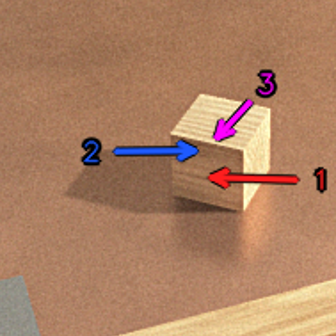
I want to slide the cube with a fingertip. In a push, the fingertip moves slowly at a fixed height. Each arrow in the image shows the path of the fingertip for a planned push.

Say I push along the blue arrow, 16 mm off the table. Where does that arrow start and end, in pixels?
From [116, 151] to [194, 150]

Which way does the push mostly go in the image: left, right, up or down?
right

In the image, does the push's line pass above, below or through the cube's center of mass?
Through it

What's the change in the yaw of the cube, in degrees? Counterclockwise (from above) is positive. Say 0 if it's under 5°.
0
